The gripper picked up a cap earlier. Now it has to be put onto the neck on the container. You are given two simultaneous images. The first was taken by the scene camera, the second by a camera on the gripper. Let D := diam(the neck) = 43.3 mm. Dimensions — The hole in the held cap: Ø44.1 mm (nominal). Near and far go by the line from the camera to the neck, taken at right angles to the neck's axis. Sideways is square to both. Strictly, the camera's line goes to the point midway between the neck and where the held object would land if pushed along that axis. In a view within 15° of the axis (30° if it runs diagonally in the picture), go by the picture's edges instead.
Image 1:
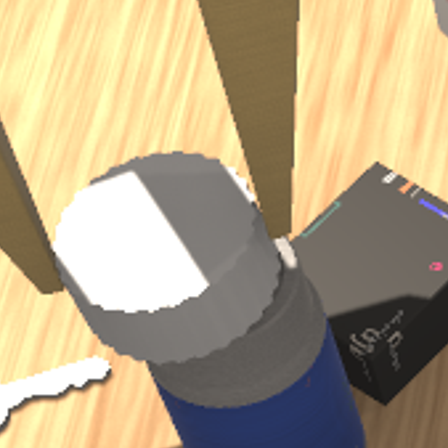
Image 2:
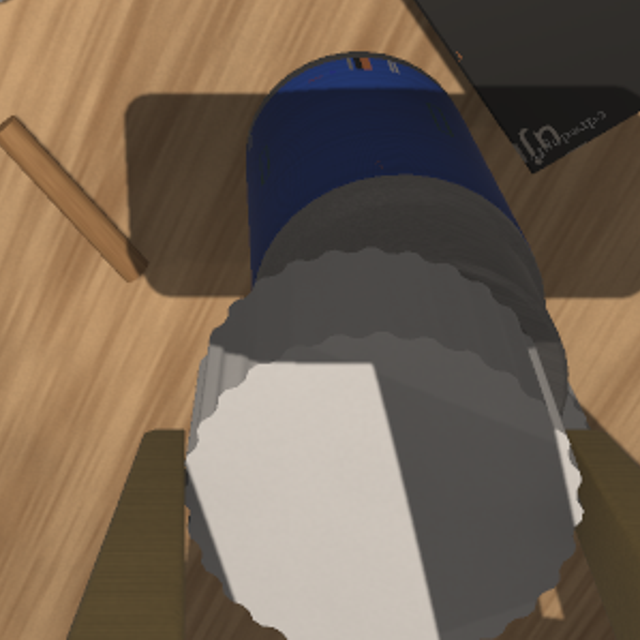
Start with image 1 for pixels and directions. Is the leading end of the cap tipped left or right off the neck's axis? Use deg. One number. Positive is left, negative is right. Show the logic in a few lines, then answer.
Leading end at [181, 282]
20 mm back along its center line: [154, 231]
If it were straight, that would be at [160, 230]
The difference has a component of 5.6 px left
At about 4.24 px/mm, that's 5.6 / 4.24 = 1.3 mm
Its tail end leans asin(1.3 / 20) = 4° that way, so its leading end points right
Answer: -4
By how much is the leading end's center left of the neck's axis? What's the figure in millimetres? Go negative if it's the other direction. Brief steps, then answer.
Leading end at [181, 282], neck at [213, 277]
Gap along the axis ≈ 1.9 mm
Pushed straight on, it lands at [183, 287]
Its miss has a component of 30.9 px left
Scale that way ≈ 4.09 px/mm
Offset = 30.9 / 4.09 = 7.6 mm
Answer: +7.6
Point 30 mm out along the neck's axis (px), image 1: [182, 199]
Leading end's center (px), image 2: [368, 402]
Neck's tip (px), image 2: [419, 392]
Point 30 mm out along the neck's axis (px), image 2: [463, 553]
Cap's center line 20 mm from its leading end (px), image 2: [378, 502]
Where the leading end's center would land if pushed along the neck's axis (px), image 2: [367, 394]
